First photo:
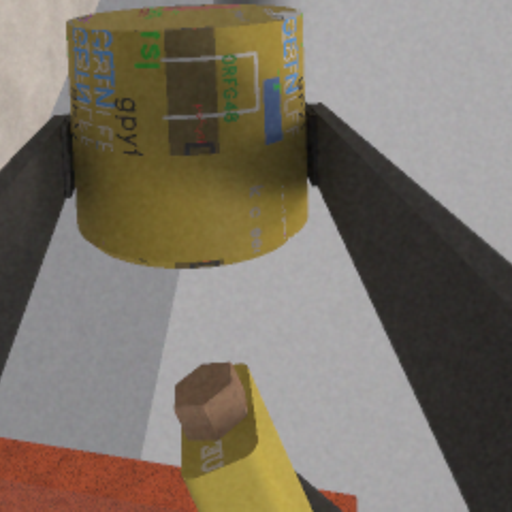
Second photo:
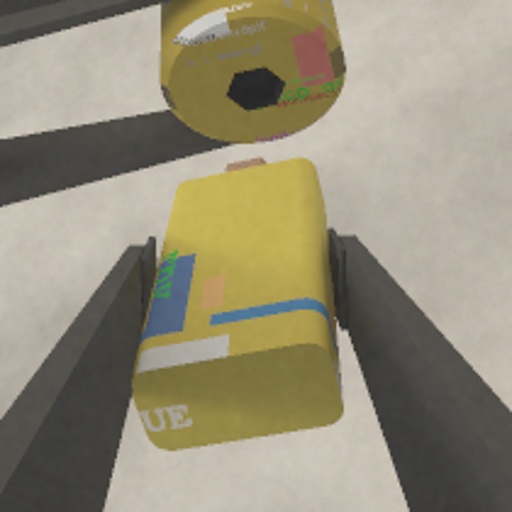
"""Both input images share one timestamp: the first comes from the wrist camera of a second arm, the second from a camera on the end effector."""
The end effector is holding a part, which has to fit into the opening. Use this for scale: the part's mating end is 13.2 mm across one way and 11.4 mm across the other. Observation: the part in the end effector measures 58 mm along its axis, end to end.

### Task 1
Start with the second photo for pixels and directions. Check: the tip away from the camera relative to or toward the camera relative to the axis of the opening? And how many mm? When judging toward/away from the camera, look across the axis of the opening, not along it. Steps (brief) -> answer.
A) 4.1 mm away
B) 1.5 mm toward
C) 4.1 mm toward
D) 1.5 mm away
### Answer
The second photo: tip at (251, 184), opening at (255, 89)
The first photo: tip at (202, 383), opening at (184, 222)
Let g be the gap along the axis, d the offset away from the second photo's camera, and s the offset to the right in the second photo
s ≈ -2.6 mm
In the second photo it looks 18.2 mm out along the axis: 0.68 g + 0.74 d + 0.01 s = 18.2
In the first photo it looks 1.9 mm across the axis (right is positive): -0.99 d - 0.15 s = 1.9
Solving: g = 28.5 mm, d = -1.5 mm
Final answer: B
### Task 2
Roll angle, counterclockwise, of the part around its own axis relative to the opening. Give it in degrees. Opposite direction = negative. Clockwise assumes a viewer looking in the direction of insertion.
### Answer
1
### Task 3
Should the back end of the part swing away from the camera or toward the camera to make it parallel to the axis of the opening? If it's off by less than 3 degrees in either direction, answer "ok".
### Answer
away
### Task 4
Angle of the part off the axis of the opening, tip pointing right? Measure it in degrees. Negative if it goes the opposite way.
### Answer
4
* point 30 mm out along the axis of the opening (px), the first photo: (191, 383)
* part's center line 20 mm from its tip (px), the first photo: (247, 481)
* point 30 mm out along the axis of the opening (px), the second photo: (266, 194)
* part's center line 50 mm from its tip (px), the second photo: (239, 357)
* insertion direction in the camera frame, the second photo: [-0.06, -0.70, 0.71]
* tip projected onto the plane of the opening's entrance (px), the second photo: (243, 85)
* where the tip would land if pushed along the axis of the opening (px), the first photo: (195, 227)
